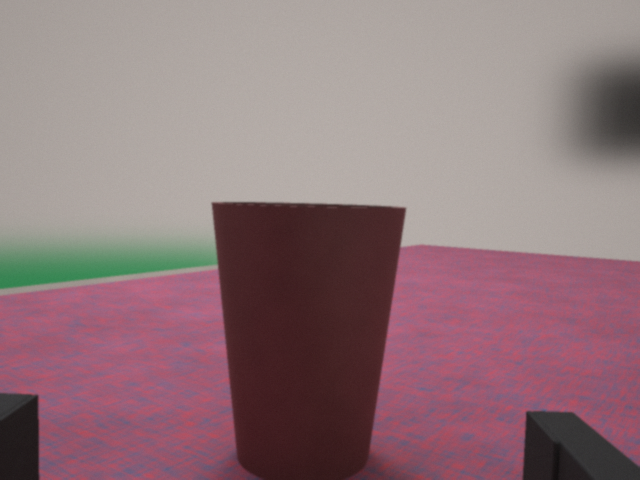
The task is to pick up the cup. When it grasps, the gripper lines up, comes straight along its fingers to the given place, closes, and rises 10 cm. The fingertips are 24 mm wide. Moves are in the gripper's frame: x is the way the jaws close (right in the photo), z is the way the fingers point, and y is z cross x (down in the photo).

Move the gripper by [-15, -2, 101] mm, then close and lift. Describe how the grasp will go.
It's held firmly, and lifts cleanly.

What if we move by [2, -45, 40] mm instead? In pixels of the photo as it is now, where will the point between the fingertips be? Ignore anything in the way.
[303, 241]

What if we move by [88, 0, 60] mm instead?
[570, 382]

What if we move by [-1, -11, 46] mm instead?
[289, 352]

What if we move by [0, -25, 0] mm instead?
[282, 345]

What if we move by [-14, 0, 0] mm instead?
[217, 451]

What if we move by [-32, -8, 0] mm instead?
[135, 414]
